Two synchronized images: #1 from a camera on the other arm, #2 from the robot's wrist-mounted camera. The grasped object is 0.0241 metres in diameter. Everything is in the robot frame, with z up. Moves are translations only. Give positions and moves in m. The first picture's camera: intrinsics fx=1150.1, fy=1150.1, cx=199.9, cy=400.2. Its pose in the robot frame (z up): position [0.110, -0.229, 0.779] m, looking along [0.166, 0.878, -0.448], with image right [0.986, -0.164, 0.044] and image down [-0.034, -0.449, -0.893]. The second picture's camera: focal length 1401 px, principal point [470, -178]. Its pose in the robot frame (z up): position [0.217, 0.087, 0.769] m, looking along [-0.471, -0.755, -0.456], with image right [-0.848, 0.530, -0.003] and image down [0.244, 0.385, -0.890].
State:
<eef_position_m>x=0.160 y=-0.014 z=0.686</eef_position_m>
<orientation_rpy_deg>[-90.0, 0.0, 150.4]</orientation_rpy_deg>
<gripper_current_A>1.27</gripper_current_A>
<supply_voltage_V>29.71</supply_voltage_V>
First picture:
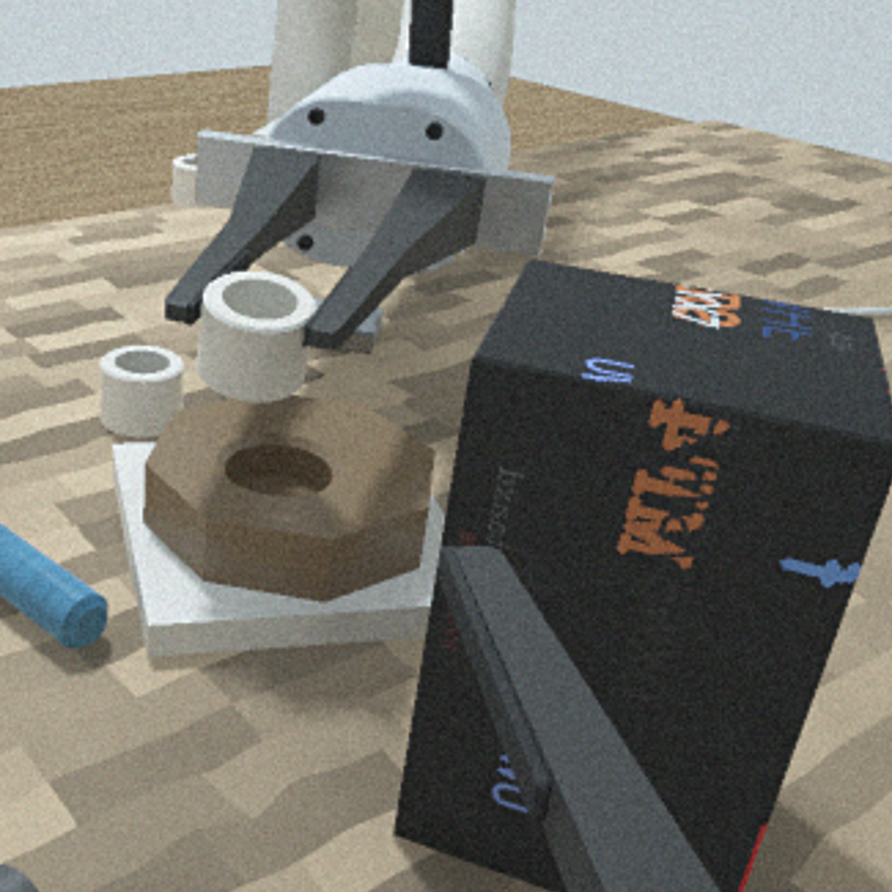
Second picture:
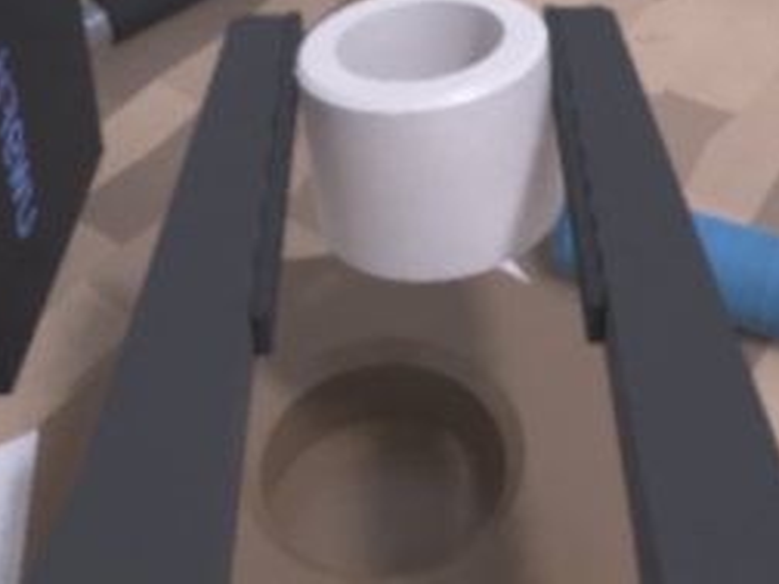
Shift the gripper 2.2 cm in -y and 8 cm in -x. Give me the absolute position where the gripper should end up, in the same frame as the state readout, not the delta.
x=0.080 y=-0.036 z=0.686
